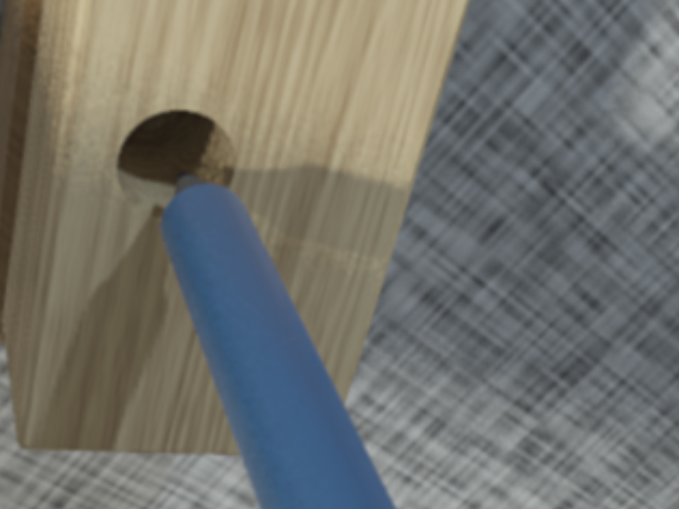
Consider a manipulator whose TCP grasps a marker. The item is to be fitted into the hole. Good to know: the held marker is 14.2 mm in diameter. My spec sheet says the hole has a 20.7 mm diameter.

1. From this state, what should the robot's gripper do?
It's lined up and straight, so push it straight in.
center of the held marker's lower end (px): [183, 175]
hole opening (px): [176, 166]
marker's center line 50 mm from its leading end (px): [248, 327]
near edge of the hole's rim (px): [154, 114]
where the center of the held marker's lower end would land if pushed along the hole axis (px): [181, 170]
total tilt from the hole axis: 0°
